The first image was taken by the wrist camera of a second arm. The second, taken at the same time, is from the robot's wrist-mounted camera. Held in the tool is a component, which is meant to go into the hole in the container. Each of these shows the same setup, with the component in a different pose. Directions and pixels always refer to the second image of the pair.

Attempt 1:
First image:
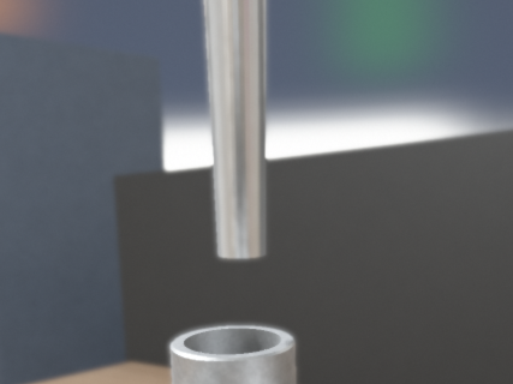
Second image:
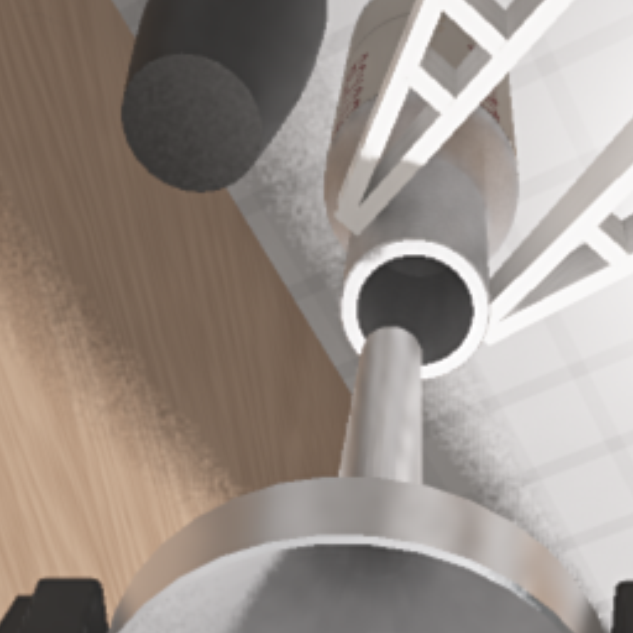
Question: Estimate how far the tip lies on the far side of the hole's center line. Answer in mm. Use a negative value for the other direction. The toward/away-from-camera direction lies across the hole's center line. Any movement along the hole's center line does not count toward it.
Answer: 0.4
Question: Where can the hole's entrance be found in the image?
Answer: [415, 311]
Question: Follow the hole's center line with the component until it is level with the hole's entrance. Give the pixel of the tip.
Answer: [394, 312]

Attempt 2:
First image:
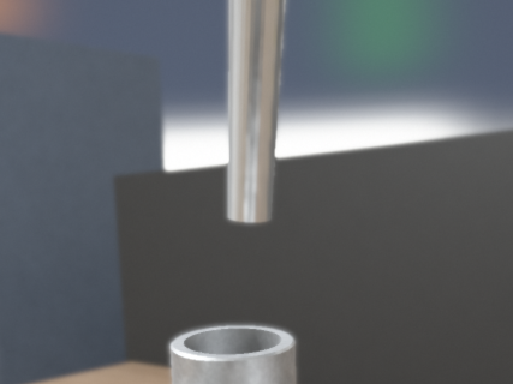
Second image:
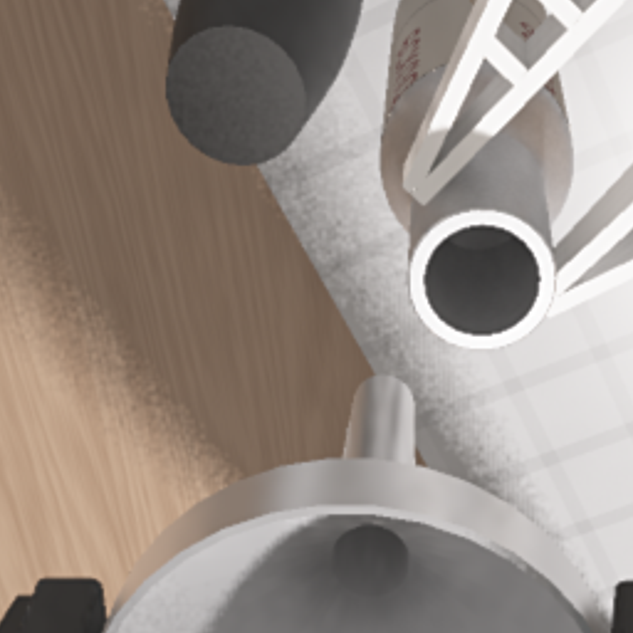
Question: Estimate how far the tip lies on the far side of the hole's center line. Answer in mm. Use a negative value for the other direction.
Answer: 10.2
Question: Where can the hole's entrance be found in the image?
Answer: [482, 281]
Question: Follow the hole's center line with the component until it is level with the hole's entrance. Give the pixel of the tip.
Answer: [387, 344]

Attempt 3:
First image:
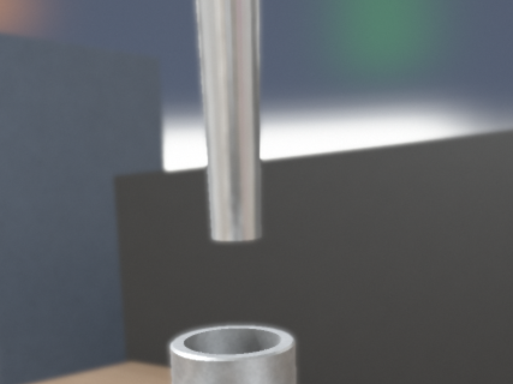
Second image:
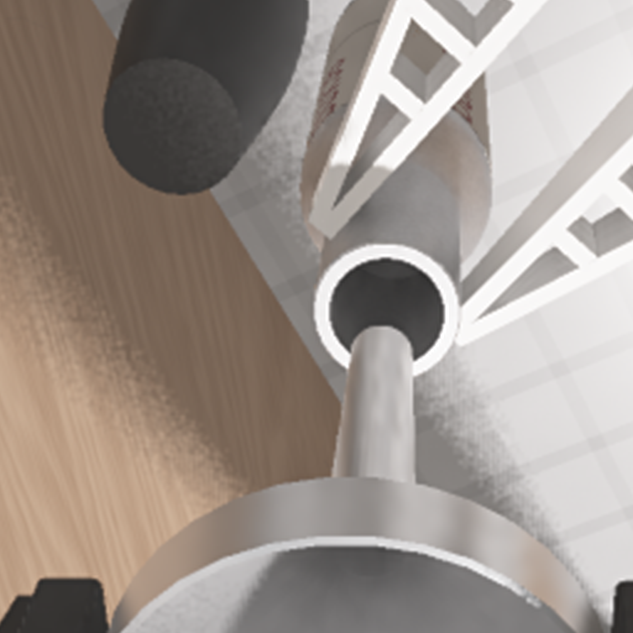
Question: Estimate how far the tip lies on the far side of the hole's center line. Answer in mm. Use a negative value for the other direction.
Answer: -1.9
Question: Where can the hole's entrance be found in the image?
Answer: [387, 313]
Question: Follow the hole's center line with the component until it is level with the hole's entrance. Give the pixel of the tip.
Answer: [385, 301]

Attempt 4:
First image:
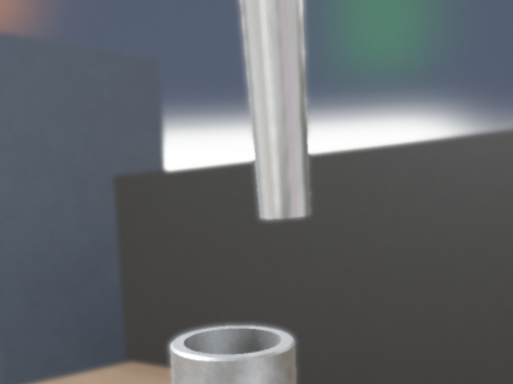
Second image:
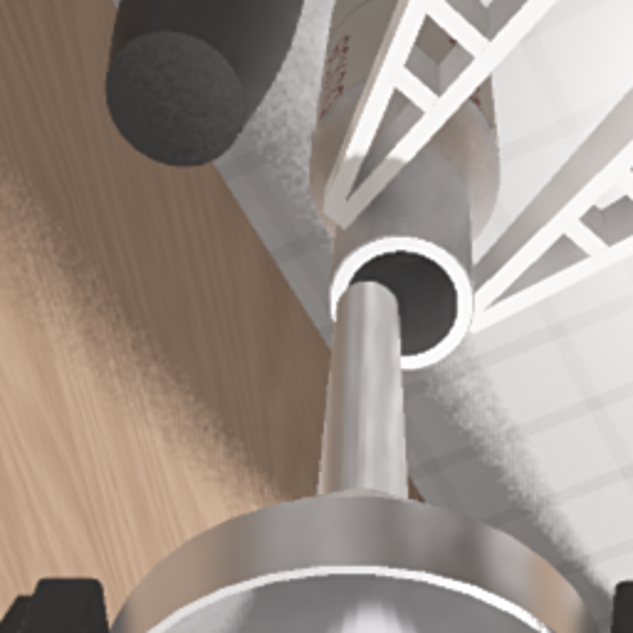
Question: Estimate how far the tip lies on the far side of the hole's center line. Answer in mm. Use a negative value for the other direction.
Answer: -9.3
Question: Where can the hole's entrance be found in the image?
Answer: [401, 304]
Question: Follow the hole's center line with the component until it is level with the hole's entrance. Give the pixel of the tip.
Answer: [371, 243]
